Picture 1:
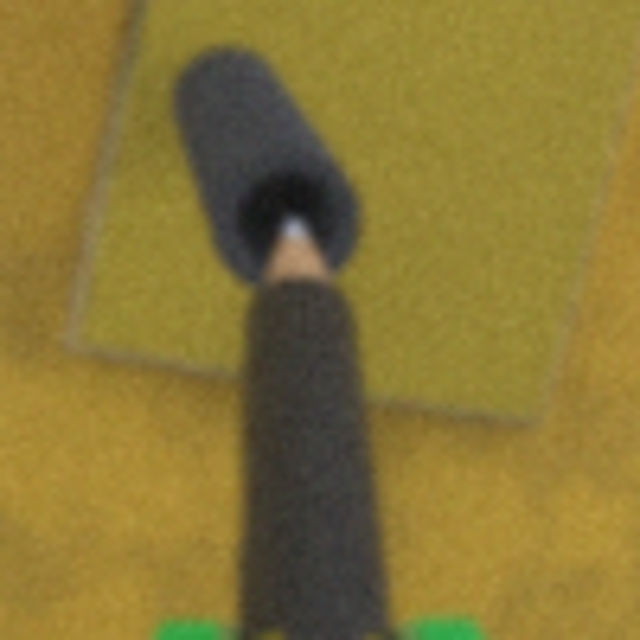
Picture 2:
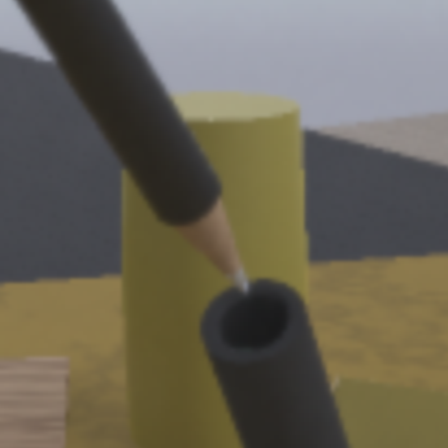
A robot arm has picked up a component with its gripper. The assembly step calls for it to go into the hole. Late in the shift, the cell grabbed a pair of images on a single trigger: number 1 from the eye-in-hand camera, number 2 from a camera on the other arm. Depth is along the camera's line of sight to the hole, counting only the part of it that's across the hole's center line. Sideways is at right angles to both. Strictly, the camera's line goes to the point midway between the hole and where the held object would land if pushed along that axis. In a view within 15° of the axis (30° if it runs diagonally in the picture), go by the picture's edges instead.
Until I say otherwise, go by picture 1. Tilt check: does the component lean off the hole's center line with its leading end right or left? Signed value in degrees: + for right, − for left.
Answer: 8.8
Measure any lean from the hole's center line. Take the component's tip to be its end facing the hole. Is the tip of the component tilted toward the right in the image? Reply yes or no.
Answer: yes
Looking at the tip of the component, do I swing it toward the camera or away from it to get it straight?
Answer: Away
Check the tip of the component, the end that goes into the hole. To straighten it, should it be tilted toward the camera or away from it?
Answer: Away from it
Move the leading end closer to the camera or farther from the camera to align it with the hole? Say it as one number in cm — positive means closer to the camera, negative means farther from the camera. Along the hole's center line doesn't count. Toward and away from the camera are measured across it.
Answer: -0.10
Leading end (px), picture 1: (294, 226)
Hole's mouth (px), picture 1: (287, 223)
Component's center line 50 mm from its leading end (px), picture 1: (308, 483)
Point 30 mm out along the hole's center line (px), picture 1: (330, 312)
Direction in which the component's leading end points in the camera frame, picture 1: [0.00, -0.29, 0.96]
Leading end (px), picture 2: (245, 289)
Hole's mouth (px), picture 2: (252, 319)
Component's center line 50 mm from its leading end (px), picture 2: (108, 70)
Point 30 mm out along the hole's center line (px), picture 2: (203, 176)
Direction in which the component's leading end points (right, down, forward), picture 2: [0.39, 0.63, 0.67]
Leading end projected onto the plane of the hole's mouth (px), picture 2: (253, 314)
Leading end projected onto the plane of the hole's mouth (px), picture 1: (287, 213)
